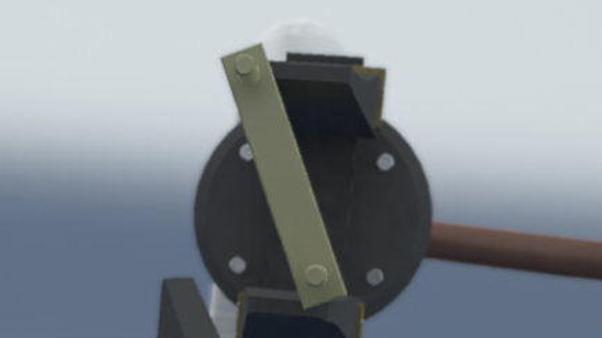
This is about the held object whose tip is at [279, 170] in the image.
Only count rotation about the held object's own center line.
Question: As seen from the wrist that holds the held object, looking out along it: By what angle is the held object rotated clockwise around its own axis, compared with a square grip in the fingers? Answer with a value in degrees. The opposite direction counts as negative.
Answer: 24

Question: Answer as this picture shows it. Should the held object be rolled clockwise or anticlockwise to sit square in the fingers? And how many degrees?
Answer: 24° clockwise
